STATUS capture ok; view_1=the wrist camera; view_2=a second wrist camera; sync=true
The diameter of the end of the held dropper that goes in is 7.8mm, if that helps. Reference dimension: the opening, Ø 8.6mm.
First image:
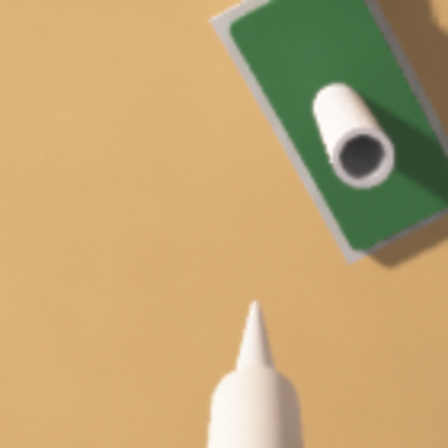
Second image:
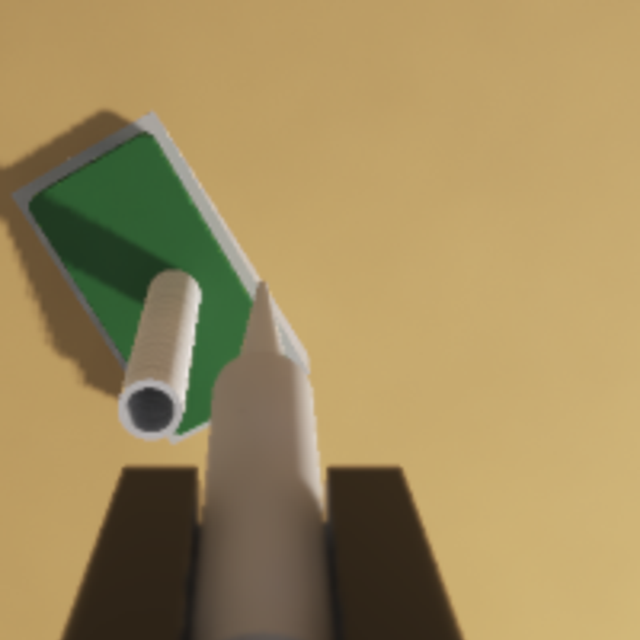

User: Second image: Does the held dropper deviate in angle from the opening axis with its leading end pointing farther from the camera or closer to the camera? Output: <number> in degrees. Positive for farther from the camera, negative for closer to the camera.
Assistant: 0
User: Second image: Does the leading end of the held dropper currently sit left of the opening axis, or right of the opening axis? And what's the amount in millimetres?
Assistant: 16.0 mm right
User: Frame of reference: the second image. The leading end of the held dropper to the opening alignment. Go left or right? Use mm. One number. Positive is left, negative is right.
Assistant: +16.0
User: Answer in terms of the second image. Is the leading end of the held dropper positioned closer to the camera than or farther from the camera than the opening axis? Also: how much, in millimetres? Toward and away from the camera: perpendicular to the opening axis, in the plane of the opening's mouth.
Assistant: 28.0 mm closer
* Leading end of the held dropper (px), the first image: [255, 305]
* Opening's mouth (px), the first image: [363, 157]
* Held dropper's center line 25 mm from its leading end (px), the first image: [255, 352]
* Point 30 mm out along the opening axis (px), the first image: [380, 191]
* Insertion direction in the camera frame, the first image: [0.00, -0.45, 0.89]
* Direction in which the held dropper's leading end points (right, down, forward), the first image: [0.00, -0.45, 0.89]
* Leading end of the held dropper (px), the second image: [262, 284]
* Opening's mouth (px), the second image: [150, 410]
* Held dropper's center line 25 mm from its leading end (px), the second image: [262, 337]
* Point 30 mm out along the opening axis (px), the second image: [134, 486]
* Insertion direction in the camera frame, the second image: [0.00, -0.45, 0.89]
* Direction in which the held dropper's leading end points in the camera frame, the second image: [0.00, -0.45, 0.89]
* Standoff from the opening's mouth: 9.4 mm
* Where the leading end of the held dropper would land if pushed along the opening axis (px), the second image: [262, 268]
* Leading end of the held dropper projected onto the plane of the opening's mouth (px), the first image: [255, 289]
